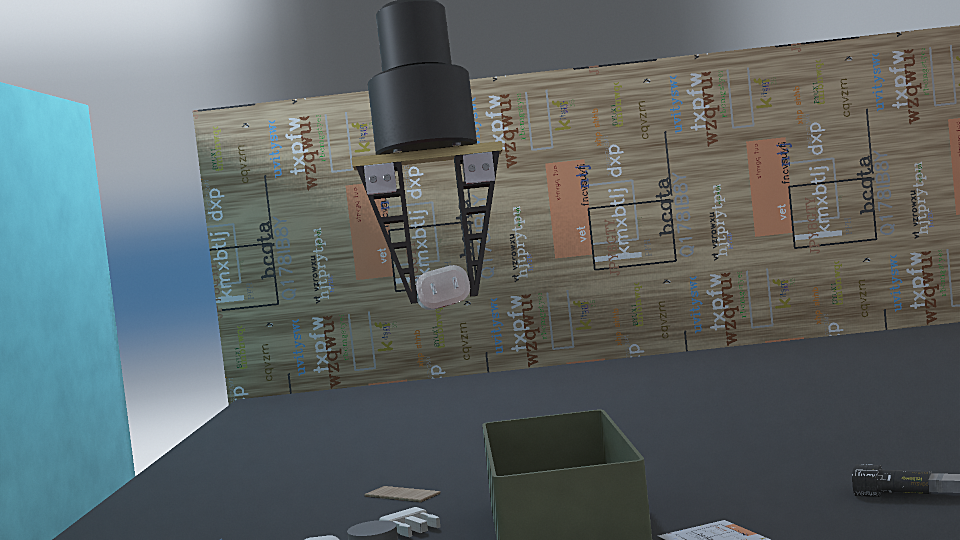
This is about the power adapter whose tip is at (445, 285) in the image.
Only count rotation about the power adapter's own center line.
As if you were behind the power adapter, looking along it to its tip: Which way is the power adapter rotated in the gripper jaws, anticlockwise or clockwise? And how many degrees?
clockwise, 9°

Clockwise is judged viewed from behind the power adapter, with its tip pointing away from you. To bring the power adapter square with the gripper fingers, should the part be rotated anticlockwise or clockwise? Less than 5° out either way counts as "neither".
anticlockwise

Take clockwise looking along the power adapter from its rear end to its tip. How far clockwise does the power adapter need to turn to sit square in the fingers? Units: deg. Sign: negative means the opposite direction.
-9

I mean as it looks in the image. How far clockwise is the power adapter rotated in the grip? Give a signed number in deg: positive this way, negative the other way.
-9
